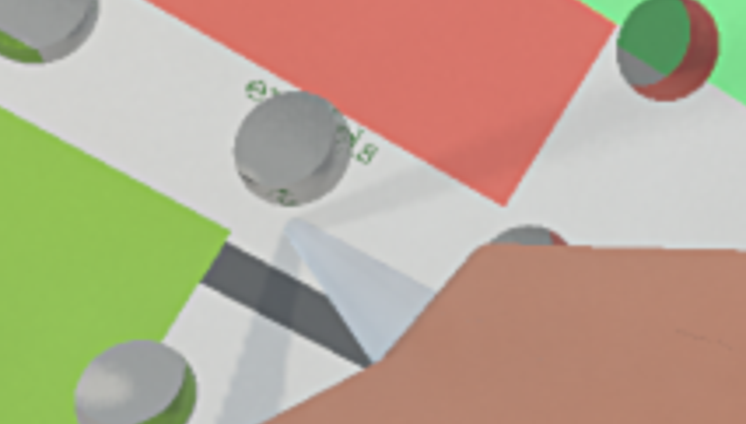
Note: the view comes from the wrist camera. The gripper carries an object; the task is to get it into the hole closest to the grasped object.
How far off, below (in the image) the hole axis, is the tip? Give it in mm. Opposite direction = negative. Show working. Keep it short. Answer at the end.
Tip at (295, 228), hole at (293, 149)
Gap along the axis ≈ 0.2 mm
Pushed straight in, it lands at (294, 227)
Its miss has a component of 78.7 px toward the bottom of the picture
Scale that way ≈ 12.01 px/mm
Offset = 78.7 / 12.01 = 6.6 mm
Final answer: 6.6
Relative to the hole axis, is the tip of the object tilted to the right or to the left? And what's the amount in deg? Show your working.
Tip at (295, 228)
20 mm back along its center line: (366, 292)
If it were straight, that would be at (347, 295)
The difference has a component of 19.4 px to the right
At about 13.7 px/mm, that's 19.4 / 13.7 = 1.4 mm
Its back end leans asin(1.4 / 20) = 4° that way, so its tip points to the left
Final answer: 4 degrees left
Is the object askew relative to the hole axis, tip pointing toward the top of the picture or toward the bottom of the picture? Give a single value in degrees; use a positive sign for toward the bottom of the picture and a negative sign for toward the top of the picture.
0
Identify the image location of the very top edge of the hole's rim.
(291, 91)
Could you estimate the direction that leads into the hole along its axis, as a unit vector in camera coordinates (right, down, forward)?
[-0.39, -0.15, 0.91]
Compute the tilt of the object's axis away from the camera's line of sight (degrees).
20
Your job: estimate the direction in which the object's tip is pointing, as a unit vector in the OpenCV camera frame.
[-0.45, -0.14, 0.88]
